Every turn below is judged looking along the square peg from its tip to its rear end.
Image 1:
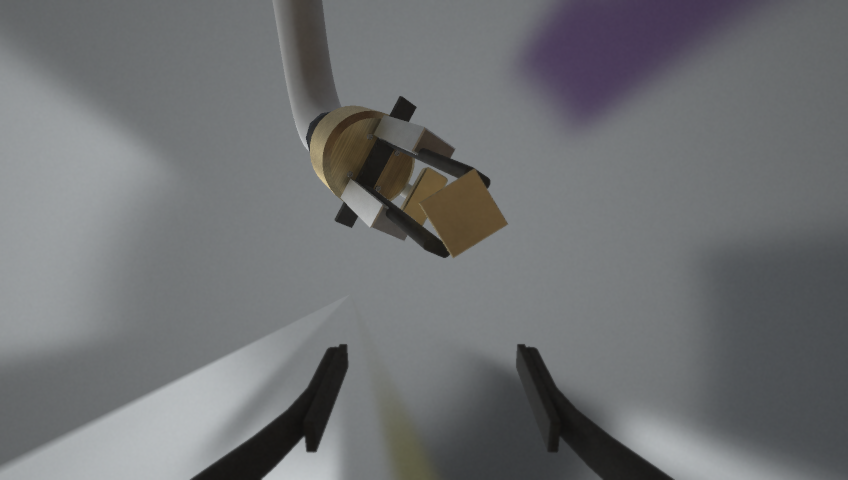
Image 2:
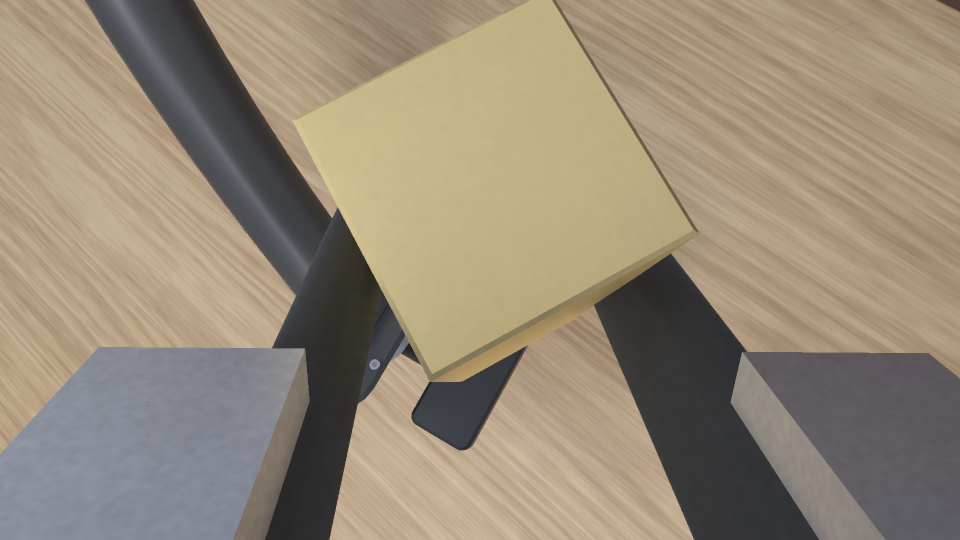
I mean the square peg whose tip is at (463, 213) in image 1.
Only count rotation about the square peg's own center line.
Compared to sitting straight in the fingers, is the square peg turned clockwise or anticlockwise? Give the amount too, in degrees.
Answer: Clockwise, 29°
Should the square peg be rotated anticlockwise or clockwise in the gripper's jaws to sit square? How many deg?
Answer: Anticlockwise, 29°
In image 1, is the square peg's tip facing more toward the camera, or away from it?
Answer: Toward
